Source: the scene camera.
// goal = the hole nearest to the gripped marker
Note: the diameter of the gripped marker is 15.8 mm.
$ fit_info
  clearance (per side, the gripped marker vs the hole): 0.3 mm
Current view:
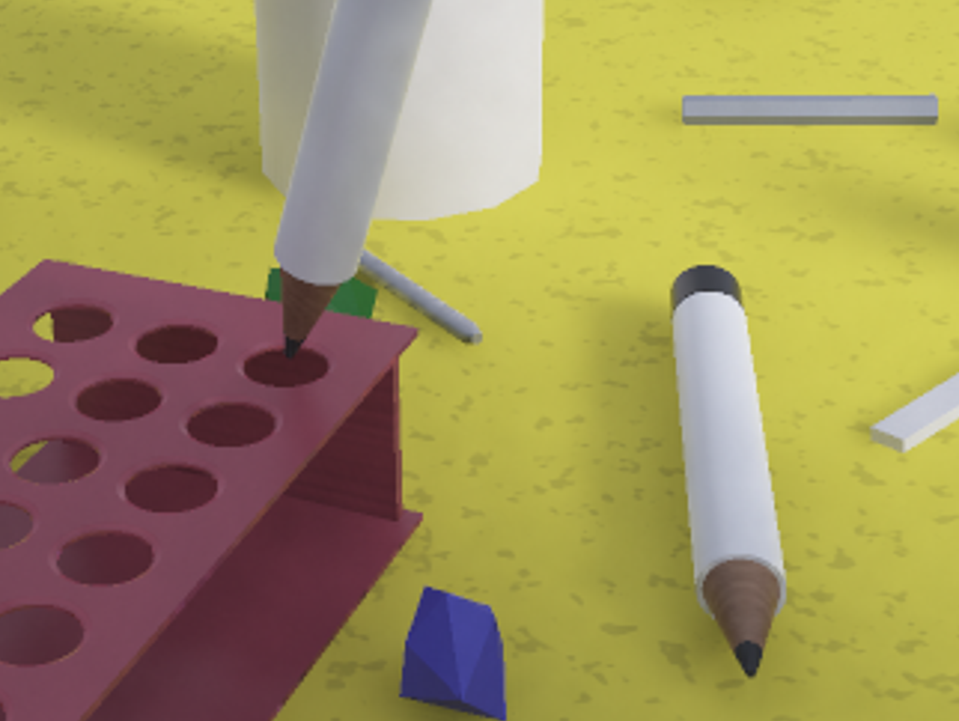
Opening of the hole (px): (285, 362)
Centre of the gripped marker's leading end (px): (289, 356)
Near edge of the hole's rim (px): (286, 383)
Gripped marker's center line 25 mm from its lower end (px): (315, 256)
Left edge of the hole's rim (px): (242, 363)
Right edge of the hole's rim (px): (328, 360)
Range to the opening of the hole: 43.2 cm
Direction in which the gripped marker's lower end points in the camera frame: [-0.12, 0.80, 0.58]
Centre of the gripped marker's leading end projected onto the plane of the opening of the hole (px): (289, 363)
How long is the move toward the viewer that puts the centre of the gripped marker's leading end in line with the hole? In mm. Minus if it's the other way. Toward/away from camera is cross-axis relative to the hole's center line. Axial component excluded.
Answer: 0
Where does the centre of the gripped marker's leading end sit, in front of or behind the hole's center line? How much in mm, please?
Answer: 0 mm
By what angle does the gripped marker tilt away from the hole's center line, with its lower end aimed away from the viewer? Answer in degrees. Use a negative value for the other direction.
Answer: 13
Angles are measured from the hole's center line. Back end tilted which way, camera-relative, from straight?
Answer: Toward the camera.
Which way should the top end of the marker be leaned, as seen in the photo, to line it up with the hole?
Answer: Left
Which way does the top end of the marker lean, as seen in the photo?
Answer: Right
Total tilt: 19°
